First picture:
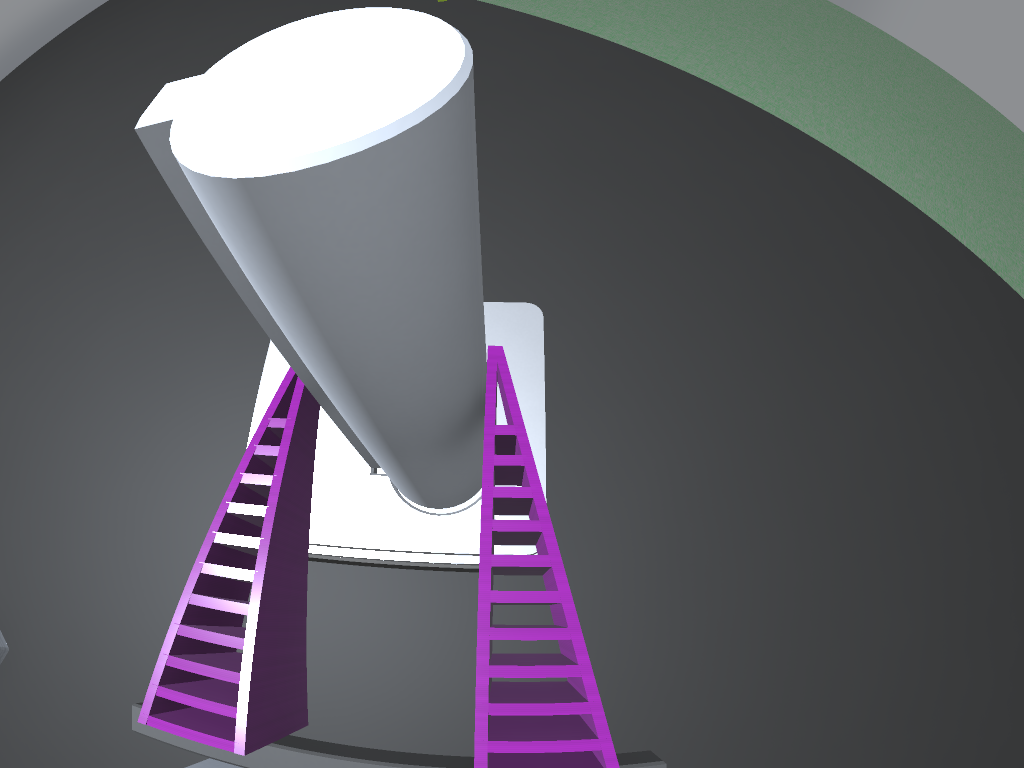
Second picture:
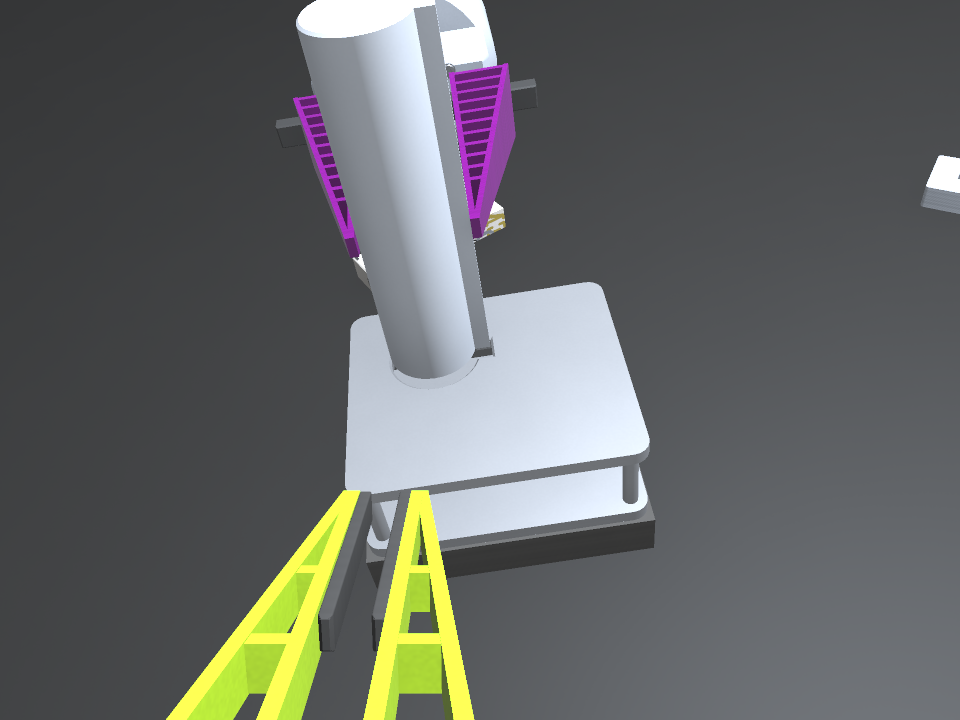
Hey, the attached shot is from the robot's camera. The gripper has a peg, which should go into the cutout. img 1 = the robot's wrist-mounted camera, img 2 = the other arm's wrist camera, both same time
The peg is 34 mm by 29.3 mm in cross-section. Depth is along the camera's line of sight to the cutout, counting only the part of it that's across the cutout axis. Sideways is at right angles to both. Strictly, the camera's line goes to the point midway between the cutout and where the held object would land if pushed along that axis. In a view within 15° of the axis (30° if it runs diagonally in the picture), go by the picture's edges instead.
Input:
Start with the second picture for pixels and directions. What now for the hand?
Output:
It's lined up and straight, so guide it straight in.
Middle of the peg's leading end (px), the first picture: x=439, y=458
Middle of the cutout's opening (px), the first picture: x=441, y=461
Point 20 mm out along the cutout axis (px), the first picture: x=432, y=437
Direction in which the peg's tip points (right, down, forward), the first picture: [-0.02, 0.43, 0.90]
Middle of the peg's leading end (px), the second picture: x=433, y=349
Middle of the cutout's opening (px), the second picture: x=434, y=355
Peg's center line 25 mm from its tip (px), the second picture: x=420, y=292
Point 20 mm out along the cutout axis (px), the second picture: x=424, y=311
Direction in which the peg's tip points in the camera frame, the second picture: [0.13, 0.71, 0.70]
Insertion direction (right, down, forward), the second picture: [0.13, 0.71, 0.70]
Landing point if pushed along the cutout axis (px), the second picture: x=434, y=355
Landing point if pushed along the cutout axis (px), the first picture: x=441, y=461
